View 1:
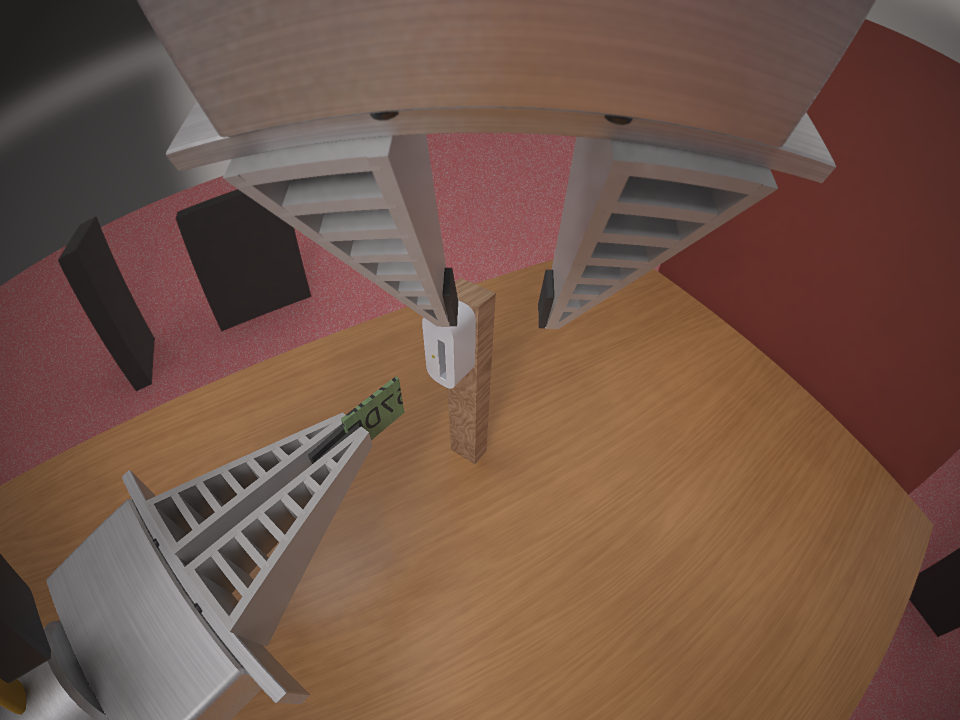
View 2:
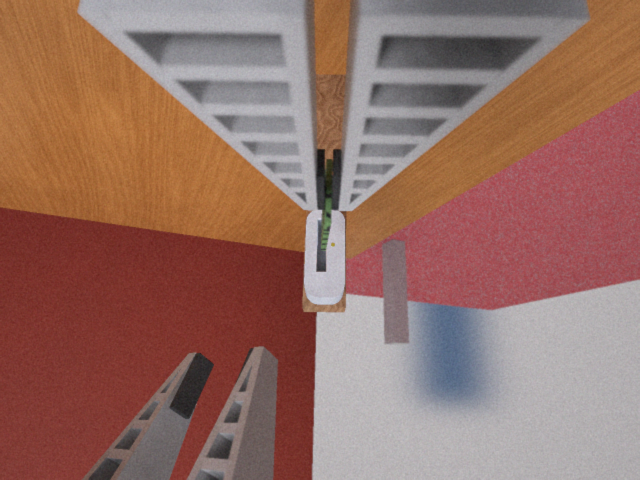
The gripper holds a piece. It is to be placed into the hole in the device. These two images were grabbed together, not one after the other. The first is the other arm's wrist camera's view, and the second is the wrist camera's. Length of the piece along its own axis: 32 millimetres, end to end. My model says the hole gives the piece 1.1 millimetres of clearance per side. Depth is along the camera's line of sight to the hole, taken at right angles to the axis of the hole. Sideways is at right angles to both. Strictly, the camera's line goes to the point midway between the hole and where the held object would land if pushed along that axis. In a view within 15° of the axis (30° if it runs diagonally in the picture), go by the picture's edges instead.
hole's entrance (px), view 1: [441, 360]
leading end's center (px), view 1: [400, 395]
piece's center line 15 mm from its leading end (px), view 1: [376, 414]
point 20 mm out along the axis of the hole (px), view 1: [414, 385]
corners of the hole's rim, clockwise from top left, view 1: [437, 339], [444, 343], [446, 380], [439, 376]
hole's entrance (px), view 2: [321, 244]
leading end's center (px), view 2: [324, 223]
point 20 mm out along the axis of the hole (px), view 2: [321, 229]
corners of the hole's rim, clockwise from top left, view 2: [317, 219], [326, 219], [325, 271], [316, 271]
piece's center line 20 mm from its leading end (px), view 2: [326, 204]
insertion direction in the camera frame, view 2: [0.01, 0.32, 0.95]
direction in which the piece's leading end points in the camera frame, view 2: [-0.05, 0.29, 0.95]
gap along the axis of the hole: 28.7 mm
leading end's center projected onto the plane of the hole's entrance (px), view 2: [324, 245]
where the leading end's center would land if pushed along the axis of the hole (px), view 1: [440, 359]
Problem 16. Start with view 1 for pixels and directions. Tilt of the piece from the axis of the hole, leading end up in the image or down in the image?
down
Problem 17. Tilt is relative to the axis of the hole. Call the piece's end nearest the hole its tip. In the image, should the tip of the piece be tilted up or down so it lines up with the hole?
up
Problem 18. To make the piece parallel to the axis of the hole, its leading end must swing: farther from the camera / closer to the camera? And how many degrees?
1 degree farther
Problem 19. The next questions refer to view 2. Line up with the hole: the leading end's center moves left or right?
left
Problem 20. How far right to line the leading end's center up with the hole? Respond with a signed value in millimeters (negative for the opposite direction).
-1.1
